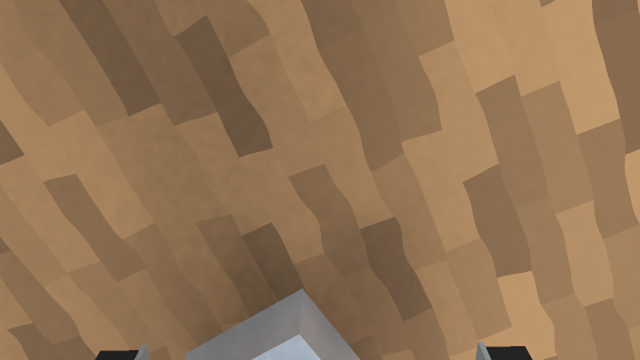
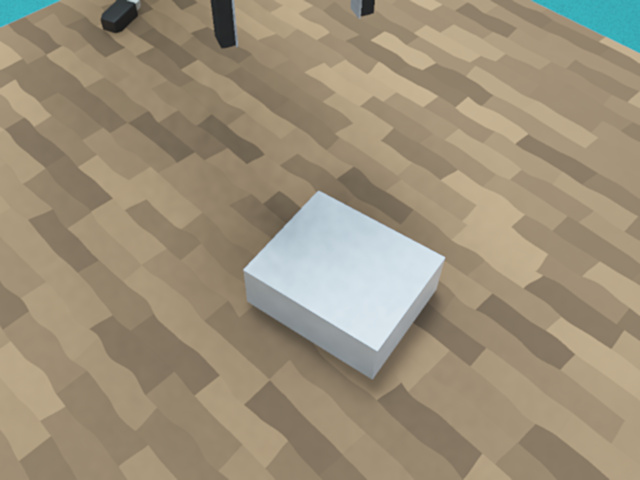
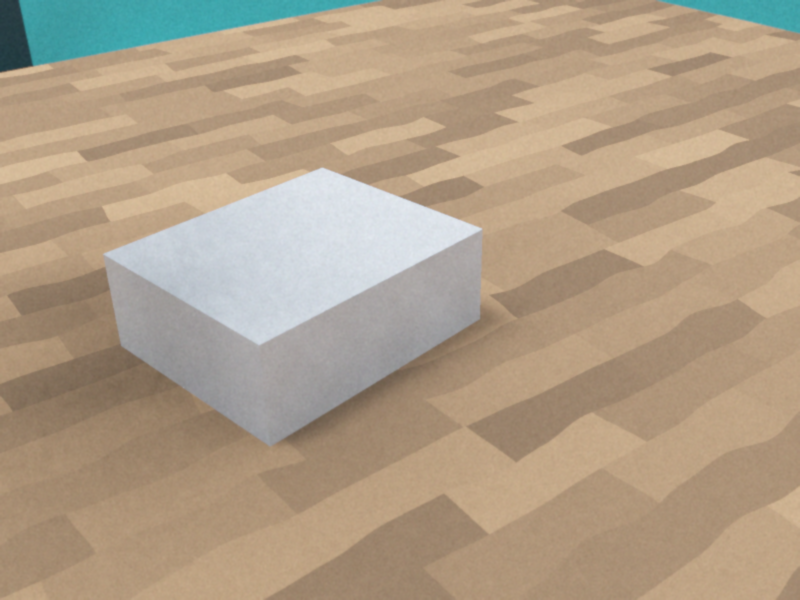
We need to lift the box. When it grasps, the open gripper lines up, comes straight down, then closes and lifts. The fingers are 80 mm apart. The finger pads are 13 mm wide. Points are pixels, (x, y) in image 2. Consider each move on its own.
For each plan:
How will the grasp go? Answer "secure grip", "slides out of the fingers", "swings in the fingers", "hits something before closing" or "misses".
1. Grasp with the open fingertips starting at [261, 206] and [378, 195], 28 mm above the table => slides out of the fingers
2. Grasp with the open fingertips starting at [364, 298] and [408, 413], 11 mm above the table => hits something before closing
